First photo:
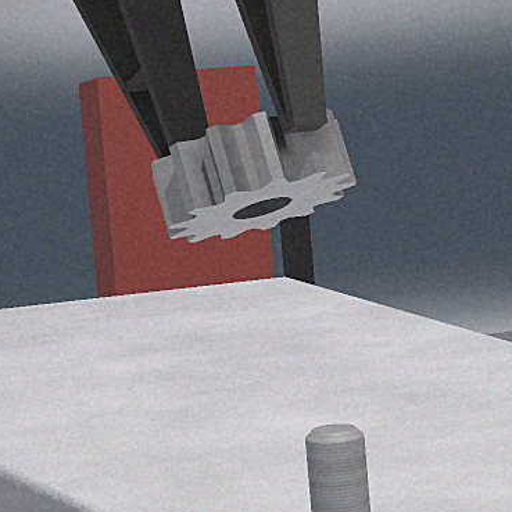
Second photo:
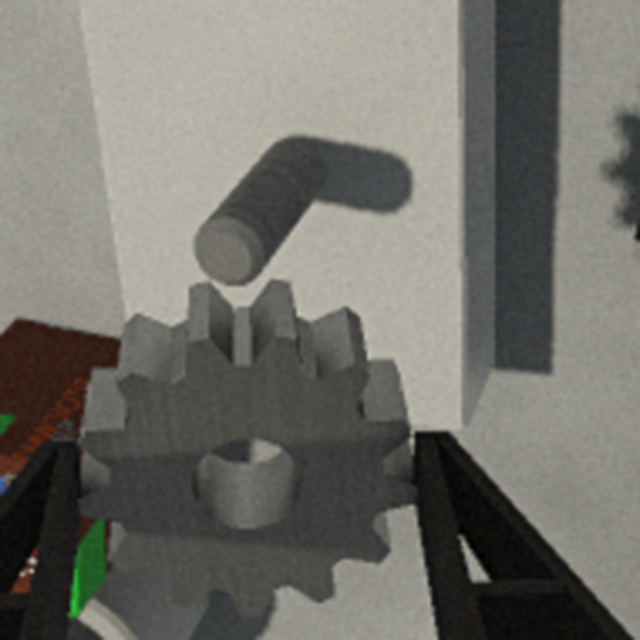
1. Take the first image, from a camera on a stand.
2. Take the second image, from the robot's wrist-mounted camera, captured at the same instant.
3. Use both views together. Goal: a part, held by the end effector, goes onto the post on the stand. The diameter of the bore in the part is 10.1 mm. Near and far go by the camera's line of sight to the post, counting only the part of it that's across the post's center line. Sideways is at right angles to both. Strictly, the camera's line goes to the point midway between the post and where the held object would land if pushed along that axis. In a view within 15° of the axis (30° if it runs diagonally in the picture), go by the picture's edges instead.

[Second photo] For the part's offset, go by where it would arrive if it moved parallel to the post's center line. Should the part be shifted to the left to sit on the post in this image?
Yes
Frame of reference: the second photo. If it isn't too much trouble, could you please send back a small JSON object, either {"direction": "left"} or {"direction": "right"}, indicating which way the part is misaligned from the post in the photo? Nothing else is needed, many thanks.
{"direction": "right"}
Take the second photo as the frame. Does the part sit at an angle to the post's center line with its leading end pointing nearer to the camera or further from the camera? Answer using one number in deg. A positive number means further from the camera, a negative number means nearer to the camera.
12
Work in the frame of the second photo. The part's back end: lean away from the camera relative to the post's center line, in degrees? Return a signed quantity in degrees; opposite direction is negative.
-12
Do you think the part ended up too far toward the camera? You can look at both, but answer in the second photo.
Yes
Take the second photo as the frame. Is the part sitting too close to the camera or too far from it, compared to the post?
Too close
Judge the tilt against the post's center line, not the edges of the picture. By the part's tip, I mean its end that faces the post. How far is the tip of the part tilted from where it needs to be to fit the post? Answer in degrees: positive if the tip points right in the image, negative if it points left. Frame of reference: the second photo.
-17°
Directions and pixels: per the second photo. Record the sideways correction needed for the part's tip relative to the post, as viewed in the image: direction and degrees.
Right, 17°
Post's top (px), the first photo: (333, 428)
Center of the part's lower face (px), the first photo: (262, 208)
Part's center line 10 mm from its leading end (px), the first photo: (245, 151)
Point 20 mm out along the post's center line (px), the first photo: (323, 300)
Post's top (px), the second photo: (225, 257)
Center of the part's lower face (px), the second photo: (245, 421)
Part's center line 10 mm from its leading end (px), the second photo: (247, 478)
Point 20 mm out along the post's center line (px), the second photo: (163, 335)
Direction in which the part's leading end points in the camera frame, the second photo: [-0.02, -0.55, 0.83]
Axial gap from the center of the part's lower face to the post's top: 34.3 mm
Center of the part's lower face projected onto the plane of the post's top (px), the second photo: (342, 270)
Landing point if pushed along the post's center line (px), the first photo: (280, 417)
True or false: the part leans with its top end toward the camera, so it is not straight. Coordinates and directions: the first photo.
False
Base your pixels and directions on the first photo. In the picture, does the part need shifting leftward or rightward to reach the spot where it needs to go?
It needs shifting rightward.
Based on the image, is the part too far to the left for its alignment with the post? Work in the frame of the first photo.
Yes
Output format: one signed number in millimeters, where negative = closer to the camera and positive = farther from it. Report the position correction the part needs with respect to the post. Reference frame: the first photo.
-12.0
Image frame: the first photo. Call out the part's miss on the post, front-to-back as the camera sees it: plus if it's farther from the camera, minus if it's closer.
+12.0 mm
